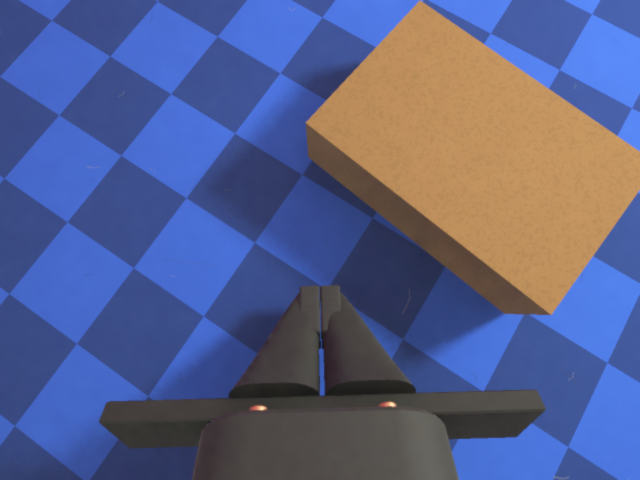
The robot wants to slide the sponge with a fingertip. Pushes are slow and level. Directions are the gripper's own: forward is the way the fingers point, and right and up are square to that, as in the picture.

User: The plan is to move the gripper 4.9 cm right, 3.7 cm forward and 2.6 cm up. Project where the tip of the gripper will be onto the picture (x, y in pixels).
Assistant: (435, 181)

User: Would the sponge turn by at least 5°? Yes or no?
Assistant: No

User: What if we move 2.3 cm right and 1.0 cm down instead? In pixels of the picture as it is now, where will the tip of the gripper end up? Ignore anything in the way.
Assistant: (376, 308)

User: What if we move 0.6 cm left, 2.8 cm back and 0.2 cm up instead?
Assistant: (304, 359)

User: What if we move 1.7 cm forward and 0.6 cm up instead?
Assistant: (318, 253)
